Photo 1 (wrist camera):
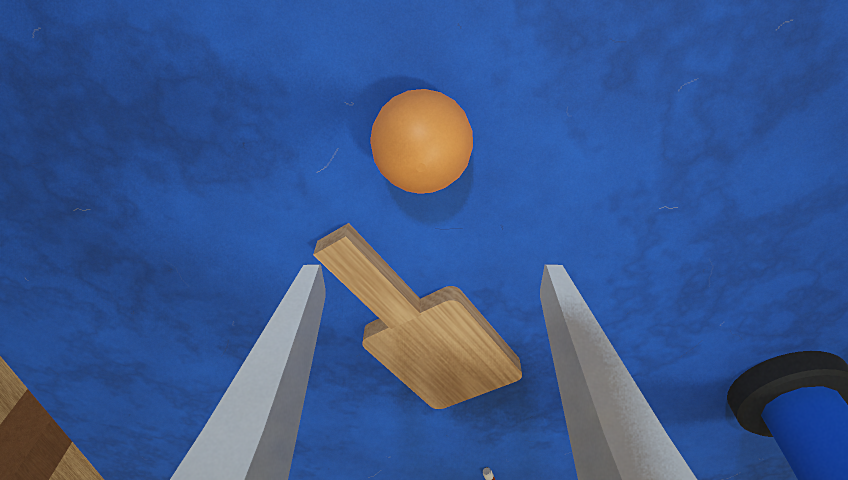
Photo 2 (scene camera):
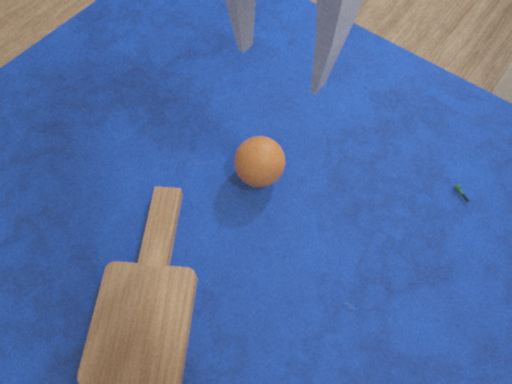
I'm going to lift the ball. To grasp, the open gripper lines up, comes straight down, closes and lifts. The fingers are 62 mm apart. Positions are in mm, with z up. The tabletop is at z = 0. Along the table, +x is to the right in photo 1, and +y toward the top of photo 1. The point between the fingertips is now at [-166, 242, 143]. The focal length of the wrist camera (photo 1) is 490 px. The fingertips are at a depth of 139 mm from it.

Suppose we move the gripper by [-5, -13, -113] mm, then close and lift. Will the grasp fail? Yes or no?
No

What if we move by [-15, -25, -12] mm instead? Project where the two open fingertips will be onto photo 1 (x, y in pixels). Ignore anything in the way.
[295, 308] and [480, 309]

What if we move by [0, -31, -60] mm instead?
[357, 237] and [505, 237]

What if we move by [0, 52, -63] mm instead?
[337, 24] and [531, 22]

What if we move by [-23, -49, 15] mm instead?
[263, 421] and [456, 422]

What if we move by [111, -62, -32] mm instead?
[625, 339] and [777, 340]

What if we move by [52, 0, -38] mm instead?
[492, 205] and [673, 205]

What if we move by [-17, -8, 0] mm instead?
[268, 298] and [479, 298]
